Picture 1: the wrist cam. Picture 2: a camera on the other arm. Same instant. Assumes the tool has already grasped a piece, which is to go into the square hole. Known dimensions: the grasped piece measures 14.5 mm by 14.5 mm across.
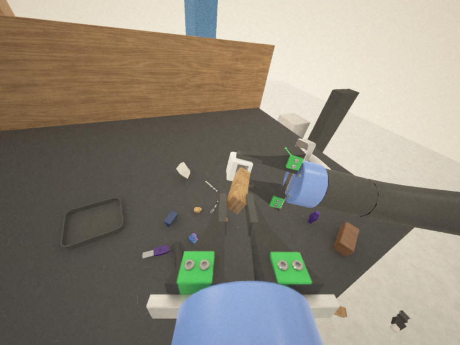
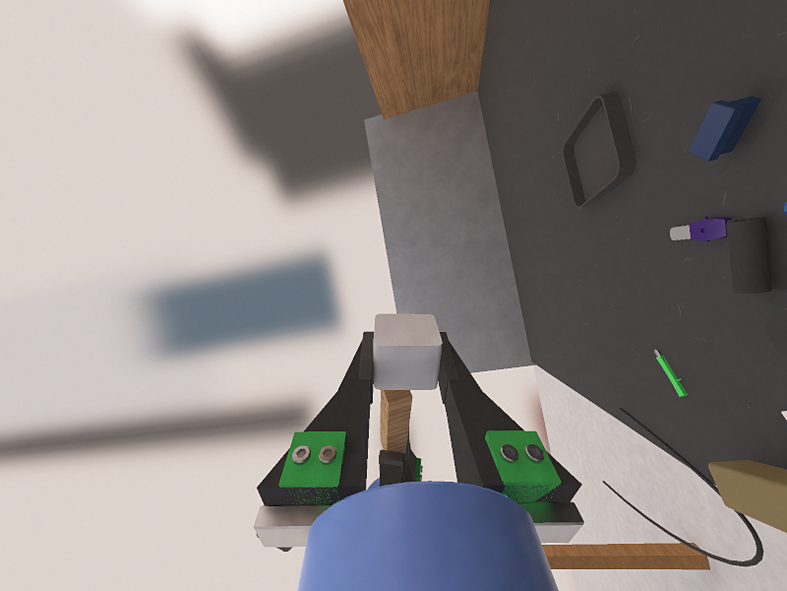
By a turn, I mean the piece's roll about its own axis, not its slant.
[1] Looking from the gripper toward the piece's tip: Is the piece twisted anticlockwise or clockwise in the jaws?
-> clockwise
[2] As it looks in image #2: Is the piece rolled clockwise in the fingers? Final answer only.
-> no
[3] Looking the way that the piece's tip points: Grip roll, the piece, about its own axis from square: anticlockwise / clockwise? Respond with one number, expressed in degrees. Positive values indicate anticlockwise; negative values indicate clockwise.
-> -30
